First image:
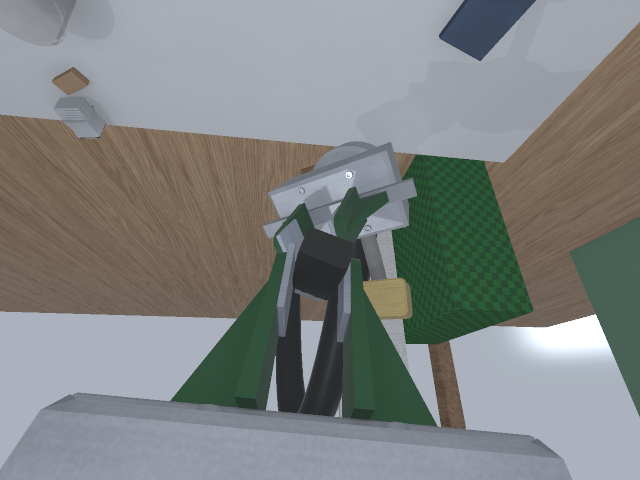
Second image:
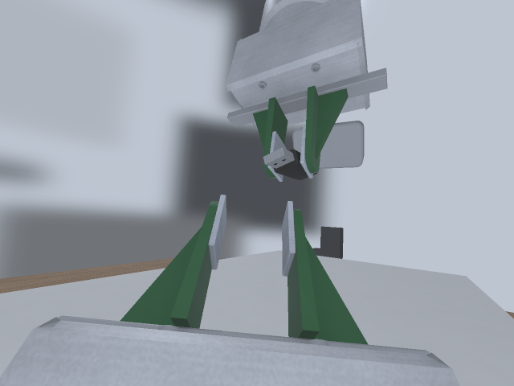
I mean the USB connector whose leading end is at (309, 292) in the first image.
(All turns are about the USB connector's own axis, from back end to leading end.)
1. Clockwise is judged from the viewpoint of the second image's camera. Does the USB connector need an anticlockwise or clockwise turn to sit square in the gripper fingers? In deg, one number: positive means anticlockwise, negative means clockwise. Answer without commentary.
-14

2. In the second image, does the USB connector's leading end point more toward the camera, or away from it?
Toward

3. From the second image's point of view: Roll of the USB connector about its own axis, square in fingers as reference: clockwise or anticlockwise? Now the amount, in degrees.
Anticlockwise, 14°

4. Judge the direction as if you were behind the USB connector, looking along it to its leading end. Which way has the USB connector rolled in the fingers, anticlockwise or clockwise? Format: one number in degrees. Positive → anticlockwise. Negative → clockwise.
-14
